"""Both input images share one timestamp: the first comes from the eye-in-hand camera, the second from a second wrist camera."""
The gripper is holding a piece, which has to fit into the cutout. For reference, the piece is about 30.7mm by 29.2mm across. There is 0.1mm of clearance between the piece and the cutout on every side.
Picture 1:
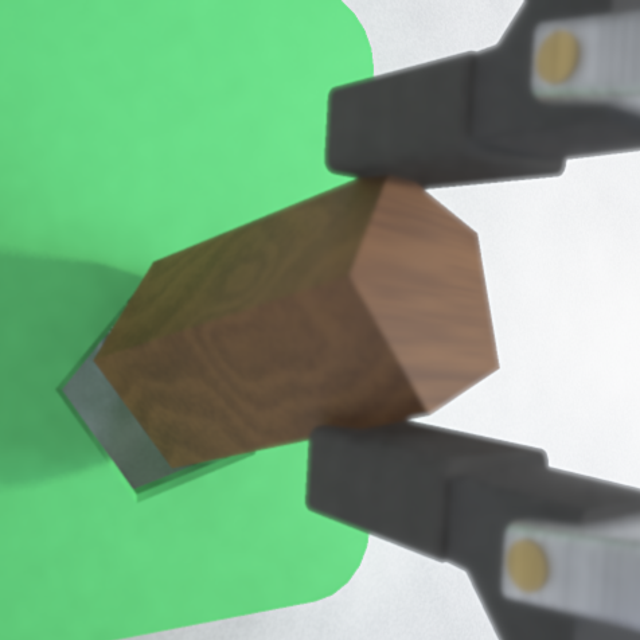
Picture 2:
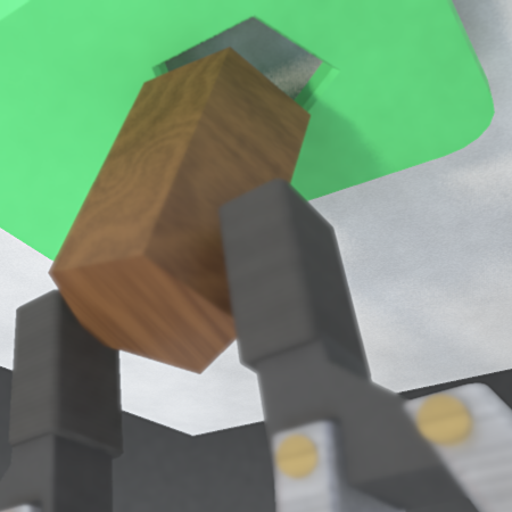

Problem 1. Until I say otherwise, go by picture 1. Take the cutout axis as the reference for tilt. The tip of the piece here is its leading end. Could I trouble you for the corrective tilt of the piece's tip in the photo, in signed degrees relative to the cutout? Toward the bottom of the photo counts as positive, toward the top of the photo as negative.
-9°
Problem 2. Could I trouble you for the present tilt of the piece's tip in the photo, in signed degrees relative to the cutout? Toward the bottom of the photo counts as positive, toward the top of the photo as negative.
+9°
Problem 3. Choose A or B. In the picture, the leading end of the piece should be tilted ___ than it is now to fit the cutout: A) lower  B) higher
B
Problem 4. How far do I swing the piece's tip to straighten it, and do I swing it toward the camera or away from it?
15°, away from the camera
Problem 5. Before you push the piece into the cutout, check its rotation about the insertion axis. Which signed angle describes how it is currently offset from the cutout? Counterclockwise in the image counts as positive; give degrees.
+2°
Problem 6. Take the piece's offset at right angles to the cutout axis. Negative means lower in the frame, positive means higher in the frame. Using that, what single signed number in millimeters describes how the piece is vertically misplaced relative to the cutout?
+4.0 mm
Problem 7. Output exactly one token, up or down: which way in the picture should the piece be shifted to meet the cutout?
down
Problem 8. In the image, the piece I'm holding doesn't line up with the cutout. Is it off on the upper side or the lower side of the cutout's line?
upper
